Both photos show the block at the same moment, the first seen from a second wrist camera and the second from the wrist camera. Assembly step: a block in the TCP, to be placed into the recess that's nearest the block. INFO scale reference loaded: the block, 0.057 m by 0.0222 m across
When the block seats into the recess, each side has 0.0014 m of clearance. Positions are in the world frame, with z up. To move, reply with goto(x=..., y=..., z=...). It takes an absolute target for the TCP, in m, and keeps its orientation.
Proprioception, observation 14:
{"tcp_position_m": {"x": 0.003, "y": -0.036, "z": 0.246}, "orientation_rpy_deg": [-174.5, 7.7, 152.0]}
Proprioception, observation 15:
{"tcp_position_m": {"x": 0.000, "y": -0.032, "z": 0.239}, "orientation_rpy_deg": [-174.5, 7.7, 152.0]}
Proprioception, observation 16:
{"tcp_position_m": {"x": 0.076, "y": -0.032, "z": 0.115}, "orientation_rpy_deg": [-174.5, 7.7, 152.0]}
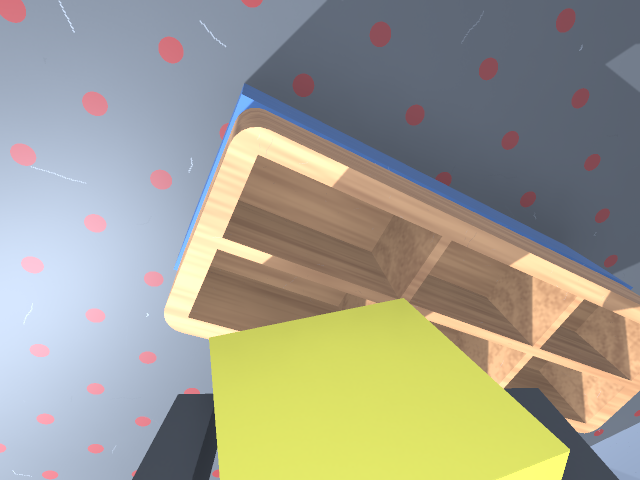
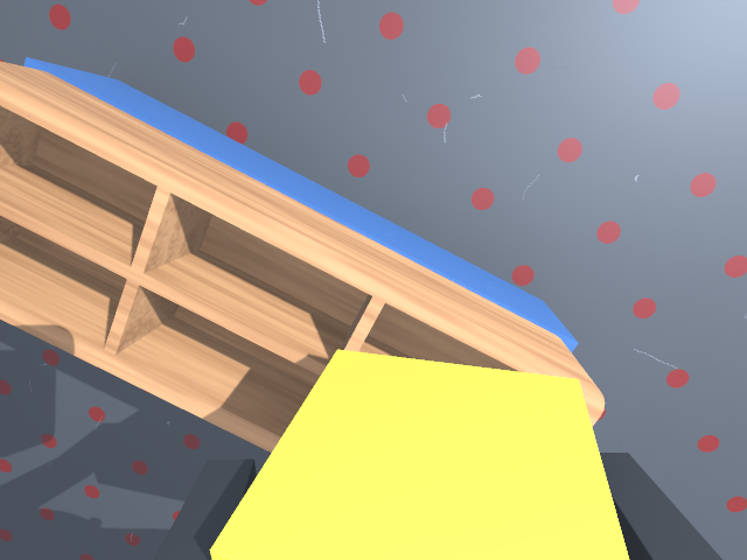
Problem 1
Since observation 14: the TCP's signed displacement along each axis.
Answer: {"x": 0.073, "y": 0.004, "z": -0.131}

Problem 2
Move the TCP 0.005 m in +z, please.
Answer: goto(x=0.076, y=-0.032, z=0.120)

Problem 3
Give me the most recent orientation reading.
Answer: [-174.5, 7.7, 152.0]

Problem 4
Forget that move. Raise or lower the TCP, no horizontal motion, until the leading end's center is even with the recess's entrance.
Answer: goto(x=0.076, y=-0.032, z=0.102)
